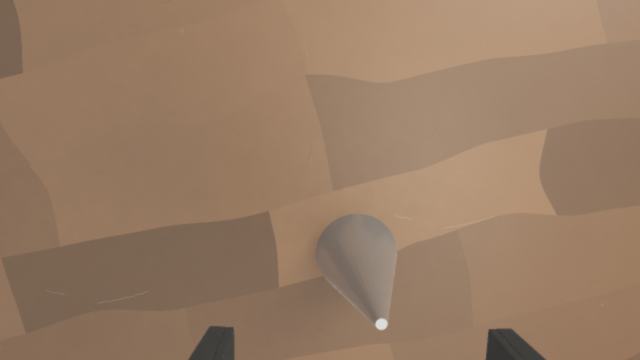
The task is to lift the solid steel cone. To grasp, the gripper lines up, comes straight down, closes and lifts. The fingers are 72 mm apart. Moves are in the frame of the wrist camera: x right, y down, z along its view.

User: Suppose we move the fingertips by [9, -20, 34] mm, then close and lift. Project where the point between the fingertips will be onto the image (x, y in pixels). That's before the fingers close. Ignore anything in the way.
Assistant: [375, 263]

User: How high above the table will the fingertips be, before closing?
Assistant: 52 mm

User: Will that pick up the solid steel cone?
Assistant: No.

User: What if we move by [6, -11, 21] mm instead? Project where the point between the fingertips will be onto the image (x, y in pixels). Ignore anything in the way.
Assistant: [372, 298]
